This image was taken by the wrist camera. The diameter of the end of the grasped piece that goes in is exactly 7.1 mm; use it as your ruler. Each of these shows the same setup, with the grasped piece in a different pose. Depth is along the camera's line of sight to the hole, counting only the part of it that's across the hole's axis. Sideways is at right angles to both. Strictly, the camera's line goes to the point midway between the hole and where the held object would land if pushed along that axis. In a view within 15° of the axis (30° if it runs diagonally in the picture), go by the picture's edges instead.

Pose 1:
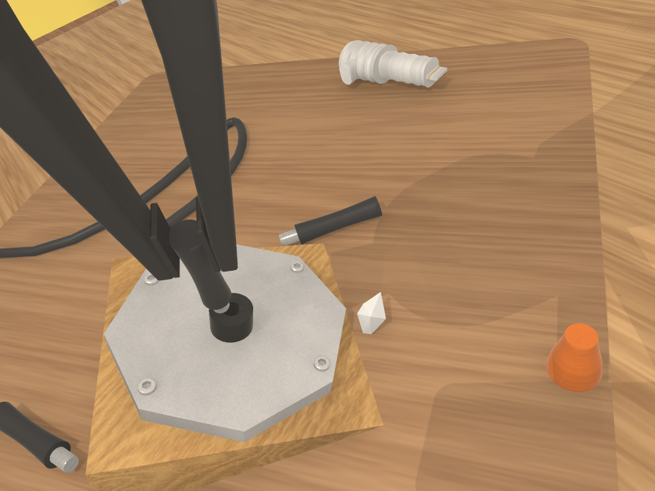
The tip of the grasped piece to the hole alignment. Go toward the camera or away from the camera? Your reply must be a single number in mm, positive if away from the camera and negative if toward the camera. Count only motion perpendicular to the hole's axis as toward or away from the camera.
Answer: -0.9

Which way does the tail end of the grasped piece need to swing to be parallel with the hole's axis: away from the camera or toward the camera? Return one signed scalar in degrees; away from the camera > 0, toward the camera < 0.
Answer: +18
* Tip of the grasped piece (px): [221, 305]

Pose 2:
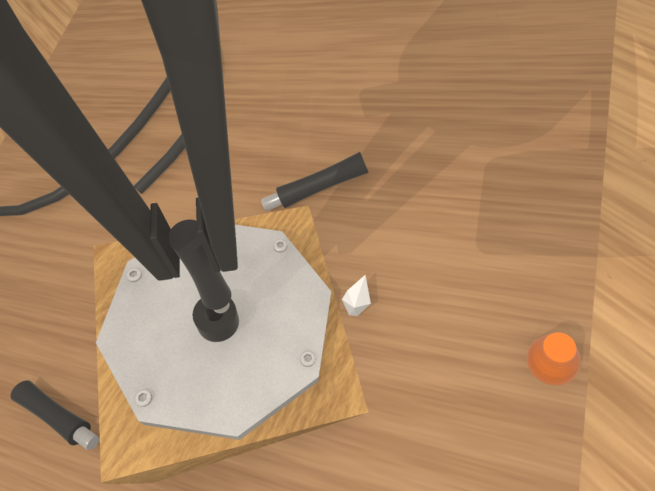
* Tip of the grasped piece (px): [221, 305]

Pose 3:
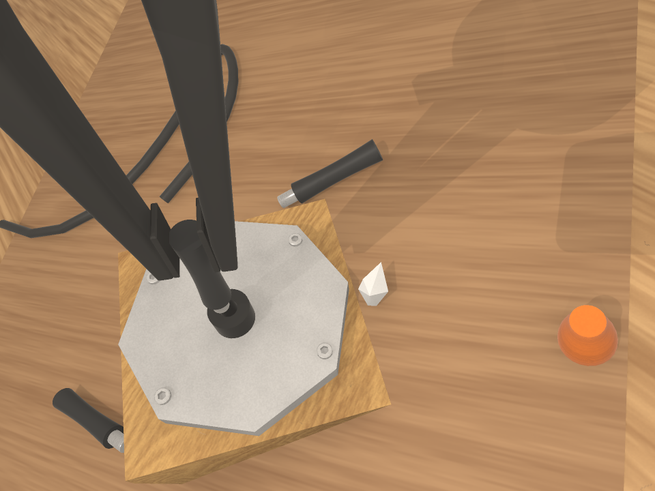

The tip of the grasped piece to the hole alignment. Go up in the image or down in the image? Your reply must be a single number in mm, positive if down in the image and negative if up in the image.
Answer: +0.2

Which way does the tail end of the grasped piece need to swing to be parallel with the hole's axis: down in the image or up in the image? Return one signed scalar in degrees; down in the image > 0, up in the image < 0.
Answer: -2
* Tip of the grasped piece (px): [221, 305]

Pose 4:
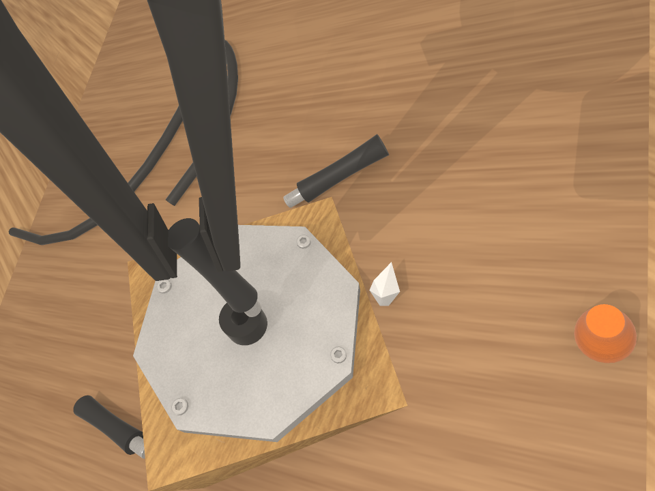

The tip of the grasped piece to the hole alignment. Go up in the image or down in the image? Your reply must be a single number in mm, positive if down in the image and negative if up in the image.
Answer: +1.1

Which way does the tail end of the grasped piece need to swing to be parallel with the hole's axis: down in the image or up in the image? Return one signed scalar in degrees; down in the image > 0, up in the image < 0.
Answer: +4
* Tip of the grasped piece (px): [253, 309]

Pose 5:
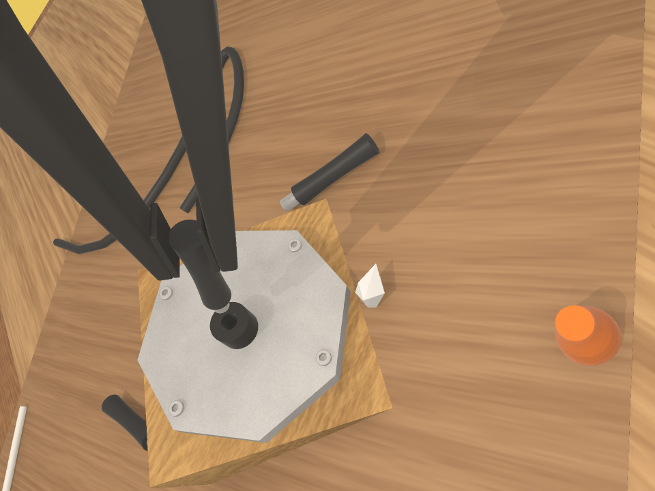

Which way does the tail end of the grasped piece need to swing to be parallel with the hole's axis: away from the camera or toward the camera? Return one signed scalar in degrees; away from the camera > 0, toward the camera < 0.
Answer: +11
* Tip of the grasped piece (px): [221, 305]

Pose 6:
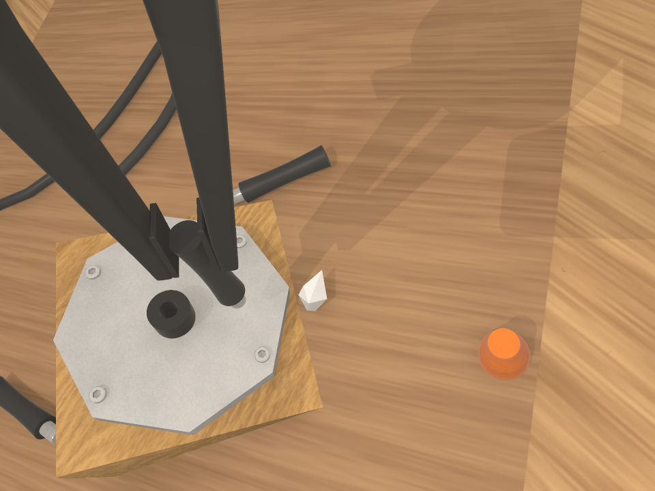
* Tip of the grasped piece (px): [238, 300]

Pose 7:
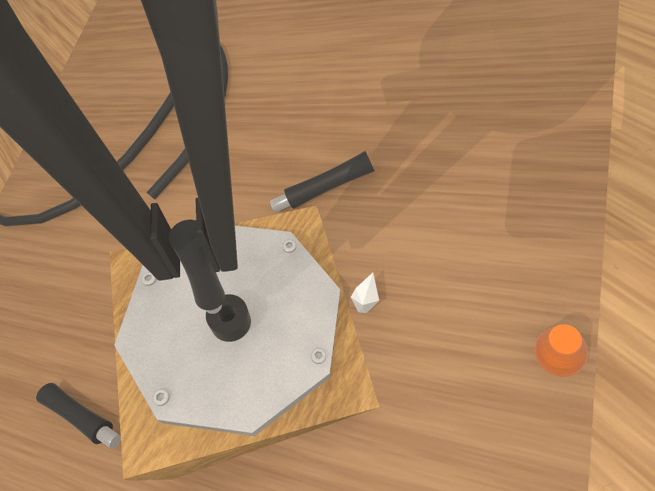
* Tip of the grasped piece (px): [213, 306]
